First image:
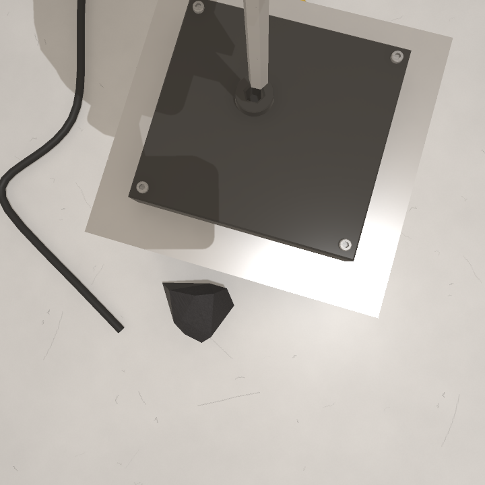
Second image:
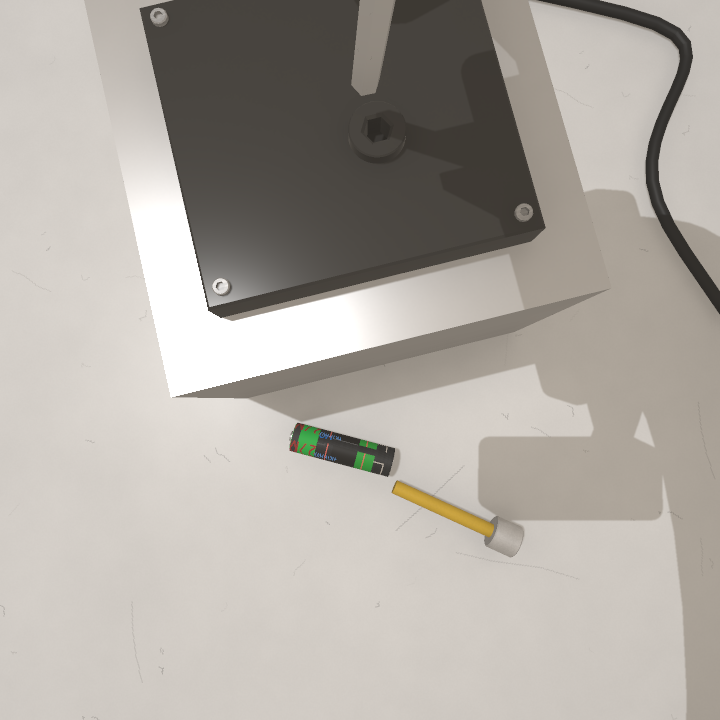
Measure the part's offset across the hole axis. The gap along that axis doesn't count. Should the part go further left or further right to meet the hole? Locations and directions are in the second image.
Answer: right
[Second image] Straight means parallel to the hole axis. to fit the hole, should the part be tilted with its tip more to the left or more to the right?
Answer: right
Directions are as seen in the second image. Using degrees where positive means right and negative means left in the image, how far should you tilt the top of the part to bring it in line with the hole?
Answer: -4.6°
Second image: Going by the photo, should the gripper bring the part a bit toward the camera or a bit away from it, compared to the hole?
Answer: A bit toward the camera, 2.7 mm.
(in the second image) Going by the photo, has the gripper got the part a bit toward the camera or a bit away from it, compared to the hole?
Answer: A bit away from the camera, 2.7 mm.
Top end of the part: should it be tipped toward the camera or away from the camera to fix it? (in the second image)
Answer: away
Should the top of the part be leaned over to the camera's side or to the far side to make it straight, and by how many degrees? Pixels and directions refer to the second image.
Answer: To the far side, 4.6 degrees.
